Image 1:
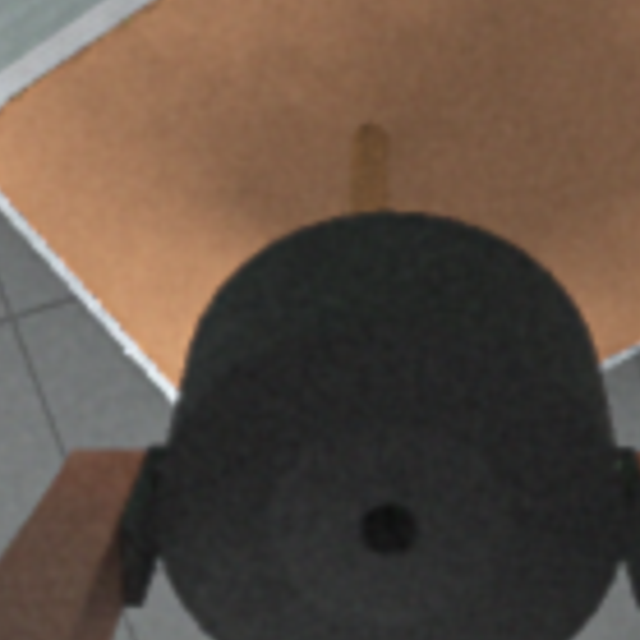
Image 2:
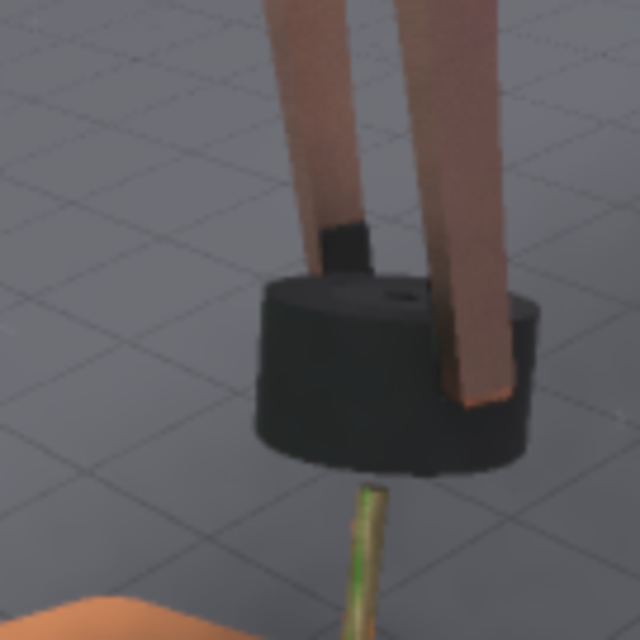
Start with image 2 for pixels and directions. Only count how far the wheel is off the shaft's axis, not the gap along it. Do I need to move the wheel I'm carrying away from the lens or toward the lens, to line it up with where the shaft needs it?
I need to move it toward the lens.
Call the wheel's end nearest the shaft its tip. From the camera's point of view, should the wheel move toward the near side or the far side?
Toward the near side.
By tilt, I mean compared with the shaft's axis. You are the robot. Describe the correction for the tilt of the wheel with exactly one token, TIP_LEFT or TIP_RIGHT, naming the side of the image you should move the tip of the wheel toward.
TIP_LEFT
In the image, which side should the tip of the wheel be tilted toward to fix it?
Left
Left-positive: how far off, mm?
-1.5 mm
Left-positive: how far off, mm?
-1.5 mm
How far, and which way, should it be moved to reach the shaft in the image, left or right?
1.5 mm left
